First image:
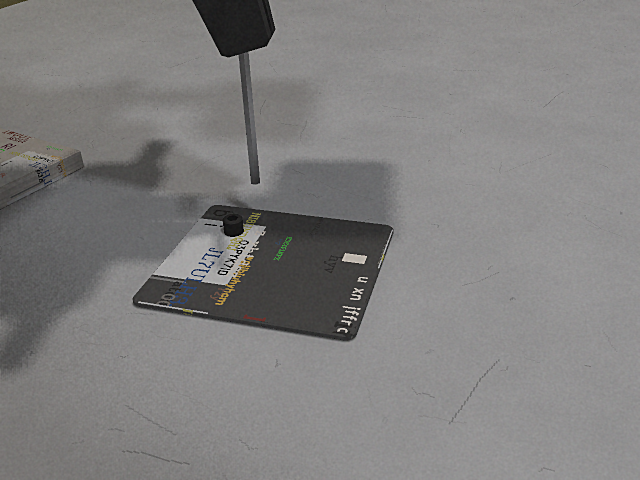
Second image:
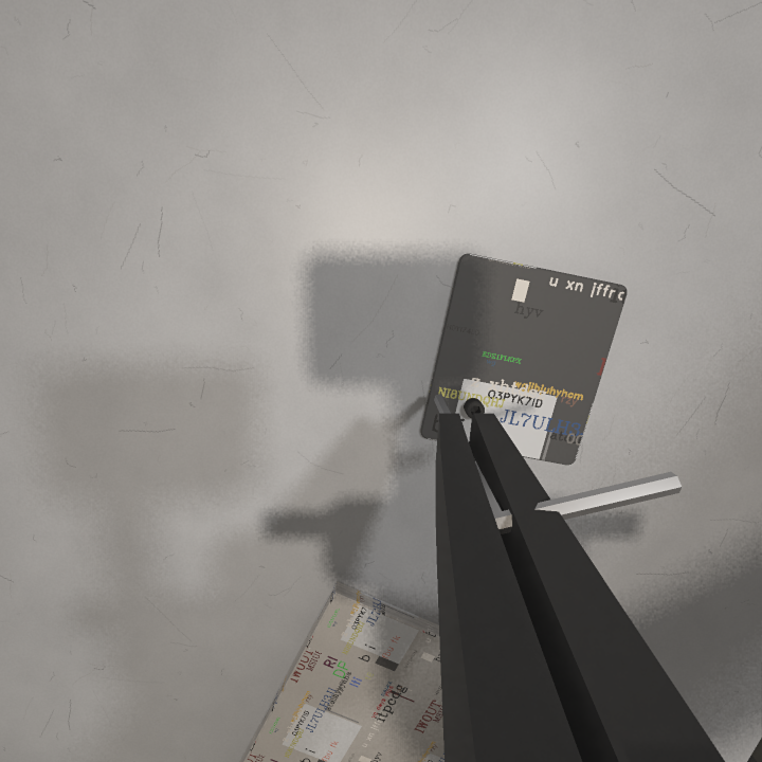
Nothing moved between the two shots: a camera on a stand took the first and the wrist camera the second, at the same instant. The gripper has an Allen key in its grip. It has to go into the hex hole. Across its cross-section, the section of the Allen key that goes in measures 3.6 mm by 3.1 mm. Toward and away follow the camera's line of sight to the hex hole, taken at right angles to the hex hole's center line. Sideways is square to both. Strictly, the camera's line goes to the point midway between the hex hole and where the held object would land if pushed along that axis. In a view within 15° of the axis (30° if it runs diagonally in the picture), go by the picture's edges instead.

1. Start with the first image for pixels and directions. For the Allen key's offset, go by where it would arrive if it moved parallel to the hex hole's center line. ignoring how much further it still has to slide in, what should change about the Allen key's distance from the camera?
make it closer
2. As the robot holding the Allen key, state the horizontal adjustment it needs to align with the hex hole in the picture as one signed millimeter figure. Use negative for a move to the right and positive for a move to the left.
+9 mm
